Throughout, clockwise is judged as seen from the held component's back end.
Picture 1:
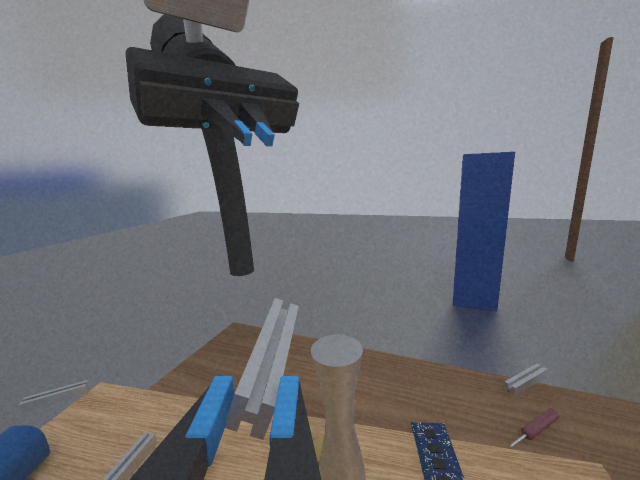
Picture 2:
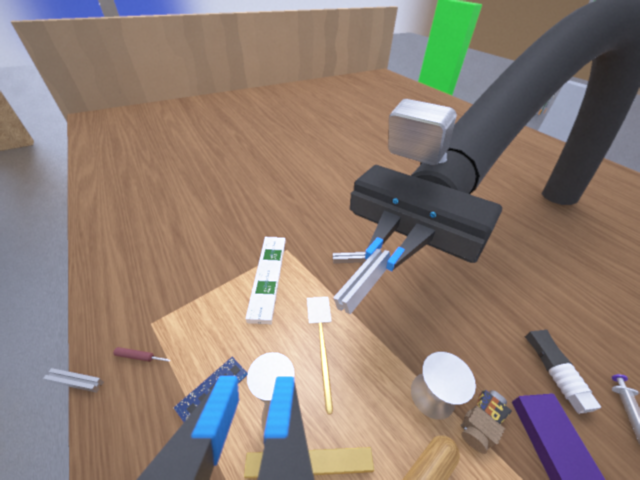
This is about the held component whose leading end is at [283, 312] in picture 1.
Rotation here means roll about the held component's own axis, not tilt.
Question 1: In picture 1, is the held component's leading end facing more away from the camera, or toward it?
Away
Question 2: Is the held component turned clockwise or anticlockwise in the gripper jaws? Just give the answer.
Clockwise
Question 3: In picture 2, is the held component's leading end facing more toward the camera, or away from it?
Toward
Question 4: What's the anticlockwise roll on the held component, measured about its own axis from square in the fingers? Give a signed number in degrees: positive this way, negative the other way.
-20
